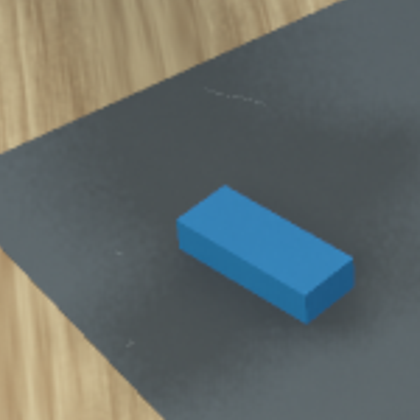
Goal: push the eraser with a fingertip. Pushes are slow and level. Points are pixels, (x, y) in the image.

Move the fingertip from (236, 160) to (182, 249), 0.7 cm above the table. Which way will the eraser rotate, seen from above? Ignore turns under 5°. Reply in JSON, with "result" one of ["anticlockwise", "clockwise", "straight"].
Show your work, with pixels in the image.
In the image, it goes mostly down.
The center of mass is at (264, 253).
The push's line passes left of the center of mass.
Pushing down, left of the center of mass, turns it counterclockwise.
Answer: {"result": "anticlockwise"}
